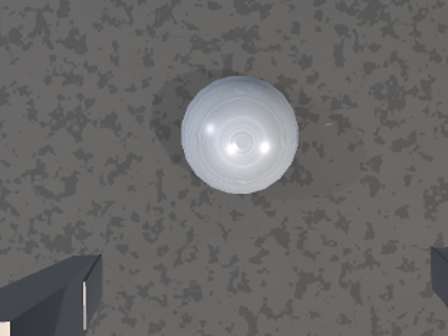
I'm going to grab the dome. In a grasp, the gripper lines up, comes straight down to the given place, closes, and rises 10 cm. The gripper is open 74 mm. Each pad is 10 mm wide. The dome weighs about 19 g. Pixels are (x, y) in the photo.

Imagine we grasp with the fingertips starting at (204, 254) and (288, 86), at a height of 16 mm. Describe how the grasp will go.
It slips out of the fingers as they lift.
